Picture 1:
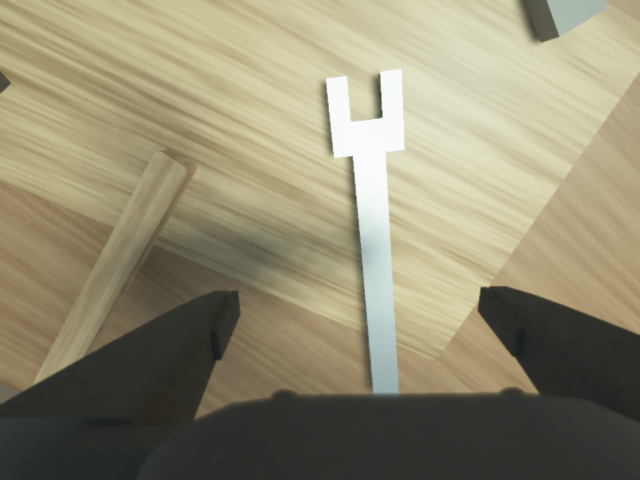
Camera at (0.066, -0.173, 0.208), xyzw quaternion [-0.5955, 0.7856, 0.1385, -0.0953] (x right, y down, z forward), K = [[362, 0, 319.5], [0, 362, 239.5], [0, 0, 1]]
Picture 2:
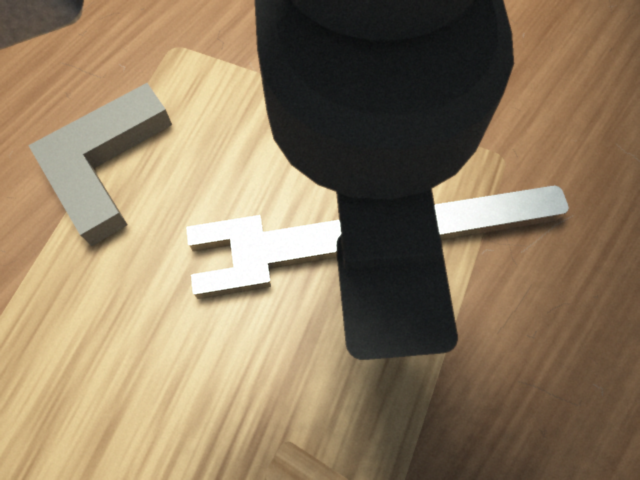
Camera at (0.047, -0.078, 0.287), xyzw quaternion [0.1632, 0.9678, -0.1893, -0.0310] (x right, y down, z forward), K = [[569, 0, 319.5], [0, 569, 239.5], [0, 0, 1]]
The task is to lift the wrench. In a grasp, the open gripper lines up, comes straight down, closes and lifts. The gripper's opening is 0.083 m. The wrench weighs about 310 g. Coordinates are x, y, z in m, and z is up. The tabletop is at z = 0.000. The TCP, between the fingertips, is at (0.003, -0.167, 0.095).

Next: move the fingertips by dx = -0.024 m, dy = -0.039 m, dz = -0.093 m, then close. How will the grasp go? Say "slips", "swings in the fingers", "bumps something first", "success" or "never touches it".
success

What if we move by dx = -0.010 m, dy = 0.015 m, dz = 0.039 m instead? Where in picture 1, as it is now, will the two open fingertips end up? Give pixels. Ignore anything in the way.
(166, 419) and (484, 416)

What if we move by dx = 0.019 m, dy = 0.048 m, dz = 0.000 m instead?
(93, 288) and (331, 285)

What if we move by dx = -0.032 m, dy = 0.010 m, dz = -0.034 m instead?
(259, 329) and (437, 326)

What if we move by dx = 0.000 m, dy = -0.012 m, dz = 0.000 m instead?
(272, 294) and (513, 290)

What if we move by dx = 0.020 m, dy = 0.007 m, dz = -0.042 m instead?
(230, 221) and (417, 217)

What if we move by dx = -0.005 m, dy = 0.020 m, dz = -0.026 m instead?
(213, 293) and (407, 290)

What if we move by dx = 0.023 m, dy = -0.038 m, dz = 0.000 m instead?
(325, 213) and (588, 207)
